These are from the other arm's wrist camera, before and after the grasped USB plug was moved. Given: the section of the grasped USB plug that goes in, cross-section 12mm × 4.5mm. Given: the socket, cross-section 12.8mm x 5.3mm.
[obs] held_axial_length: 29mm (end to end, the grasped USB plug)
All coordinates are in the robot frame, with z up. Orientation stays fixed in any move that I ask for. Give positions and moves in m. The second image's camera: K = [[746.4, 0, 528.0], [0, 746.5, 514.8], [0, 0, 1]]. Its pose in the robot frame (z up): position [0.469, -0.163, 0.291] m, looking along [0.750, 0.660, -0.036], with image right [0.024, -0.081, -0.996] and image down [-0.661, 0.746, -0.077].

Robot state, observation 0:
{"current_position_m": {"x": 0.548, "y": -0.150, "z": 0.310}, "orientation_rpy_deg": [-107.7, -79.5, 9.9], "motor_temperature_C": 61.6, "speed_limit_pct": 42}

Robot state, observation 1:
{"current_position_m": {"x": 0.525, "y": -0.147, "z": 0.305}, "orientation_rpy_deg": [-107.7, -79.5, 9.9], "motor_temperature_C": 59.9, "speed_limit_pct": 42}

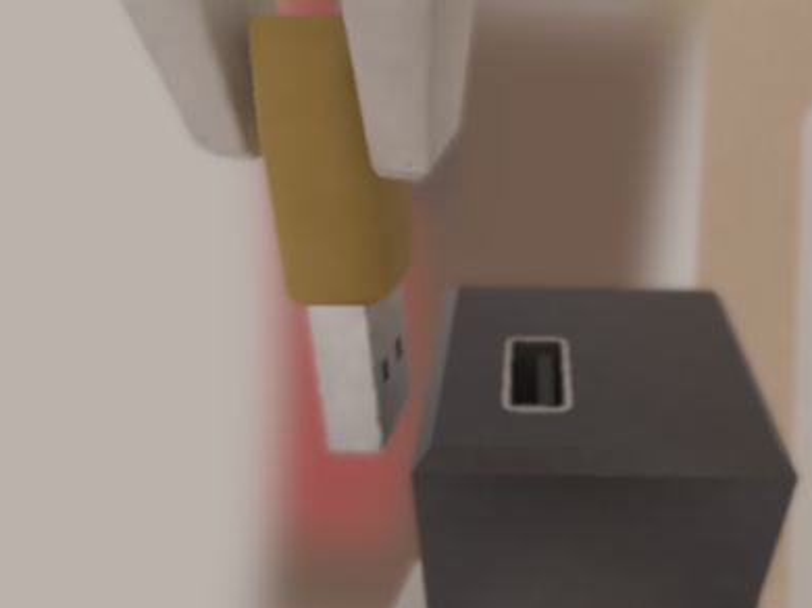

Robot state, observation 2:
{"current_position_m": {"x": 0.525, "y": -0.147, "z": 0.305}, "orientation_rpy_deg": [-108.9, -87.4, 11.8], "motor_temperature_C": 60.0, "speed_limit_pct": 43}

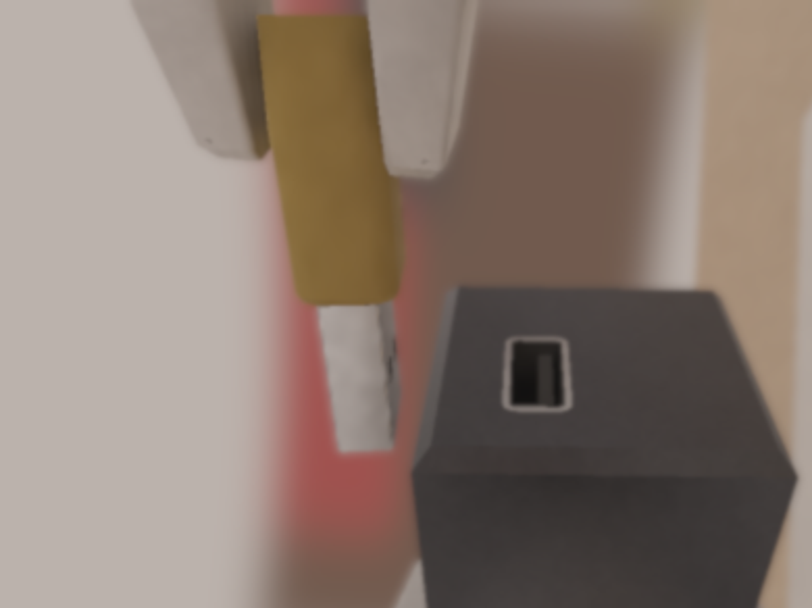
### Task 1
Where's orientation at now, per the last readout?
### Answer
[-108.9, -87.4, 11.8]
